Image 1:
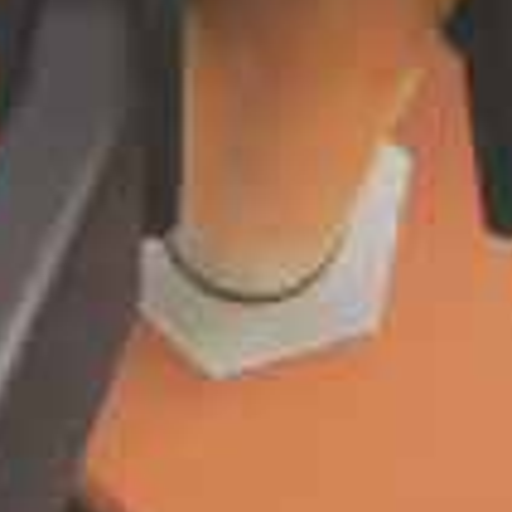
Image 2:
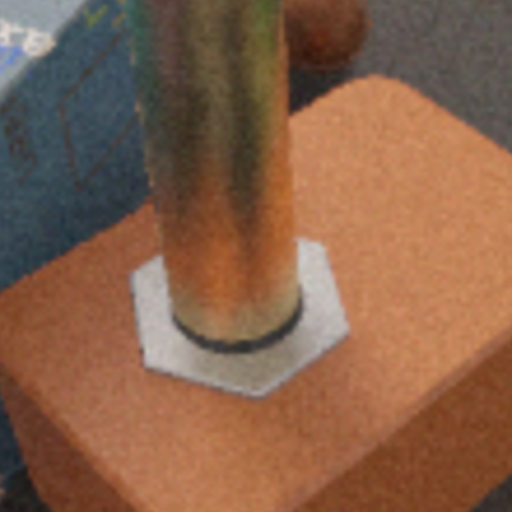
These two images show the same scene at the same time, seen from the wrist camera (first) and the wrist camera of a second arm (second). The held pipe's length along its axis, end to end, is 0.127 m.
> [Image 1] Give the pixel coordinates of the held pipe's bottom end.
(254, 196)

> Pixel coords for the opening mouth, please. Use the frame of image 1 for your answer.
(251, 202)

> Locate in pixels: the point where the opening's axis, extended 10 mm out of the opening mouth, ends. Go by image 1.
(256, 182)

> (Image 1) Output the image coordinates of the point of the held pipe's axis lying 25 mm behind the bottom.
(268, 141)

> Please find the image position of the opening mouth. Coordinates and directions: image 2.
(236, 301)

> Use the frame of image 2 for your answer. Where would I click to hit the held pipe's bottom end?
(234, 290)

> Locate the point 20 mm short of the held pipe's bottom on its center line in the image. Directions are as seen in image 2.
(220, 174)

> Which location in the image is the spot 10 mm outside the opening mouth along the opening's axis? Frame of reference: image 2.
(230, 247)

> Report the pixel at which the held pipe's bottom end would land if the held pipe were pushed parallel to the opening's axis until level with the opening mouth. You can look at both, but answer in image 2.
(235, 300)

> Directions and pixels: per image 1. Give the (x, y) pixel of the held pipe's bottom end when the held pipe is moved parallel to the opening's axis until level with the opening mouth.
(253, 200)

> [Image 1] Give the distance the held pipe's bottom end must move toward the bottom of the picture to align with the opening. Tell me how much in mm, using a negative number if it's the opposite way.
0.2

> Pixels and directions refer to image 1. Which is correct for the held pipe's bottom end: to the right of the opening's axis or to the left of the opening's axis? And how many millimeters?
0.2 mm right
